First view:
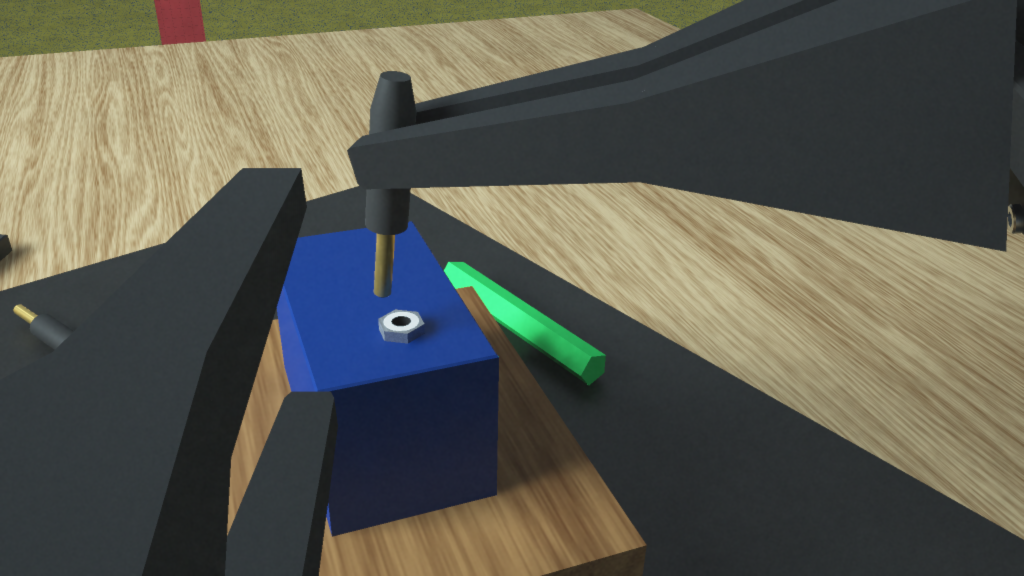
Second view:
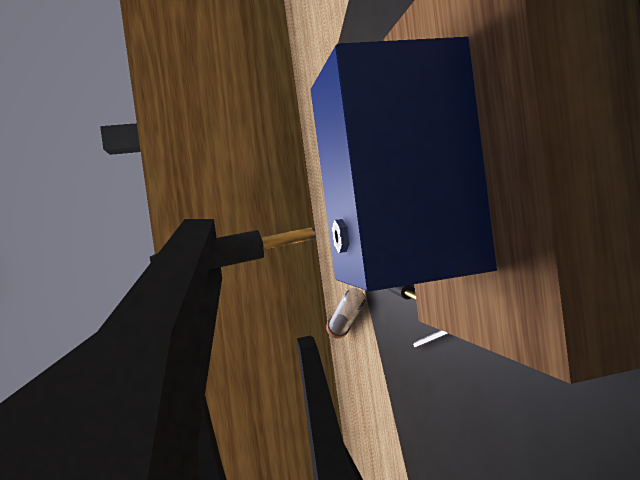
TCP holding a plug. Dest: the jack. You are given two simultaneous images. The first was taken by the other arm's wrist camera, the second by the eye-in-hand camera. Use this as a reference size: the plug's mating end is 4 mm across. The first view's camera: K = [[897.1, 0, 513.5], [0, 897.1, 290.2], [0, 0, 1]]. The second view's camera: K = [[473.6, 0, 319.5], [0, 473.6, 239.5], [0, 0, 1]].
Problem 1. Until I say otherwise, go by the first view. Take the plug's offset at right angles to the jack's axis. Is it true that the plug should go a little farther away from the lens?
No
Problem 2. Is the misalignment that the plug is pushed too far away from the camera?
Yes
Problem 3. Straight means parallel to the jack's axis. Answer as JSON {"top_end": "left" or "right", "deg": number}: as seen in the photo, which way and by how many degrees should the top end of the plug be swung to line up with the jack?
{"top_end": "left", "deg": 6}
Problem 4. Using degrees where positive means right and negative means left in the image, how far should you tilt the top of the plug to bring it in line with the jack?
-6°
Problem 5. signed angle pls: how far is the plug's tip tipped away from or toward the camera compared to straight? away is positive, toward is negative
+3°
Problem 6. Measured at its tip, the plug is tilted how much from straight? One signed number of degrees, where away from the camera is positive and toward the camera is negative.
+3°
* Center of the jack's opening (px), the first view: x=401, y=321
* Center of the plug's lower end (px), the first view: x=382, y=294
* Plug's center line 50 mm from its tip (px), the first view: x=395, y=81
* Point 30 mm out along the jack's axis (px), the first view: x=395, y=202
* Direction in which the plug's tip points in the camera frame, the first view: [-0.13, 0.84, 0.53]
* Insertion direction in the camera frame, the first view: [-0.02, 0.86, 0.51]
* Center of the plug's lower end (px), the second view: x=313, y=233
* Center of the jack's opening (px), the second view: x=336, y=236
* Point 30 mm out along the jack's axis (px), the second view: x=243, y=249
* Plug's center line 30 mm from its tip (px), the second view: x=222, y=251
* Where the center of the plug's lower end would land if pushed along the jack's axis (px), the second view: x=333, y=230
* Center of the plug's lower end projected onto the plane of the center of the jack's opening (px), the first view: x=383, y=319
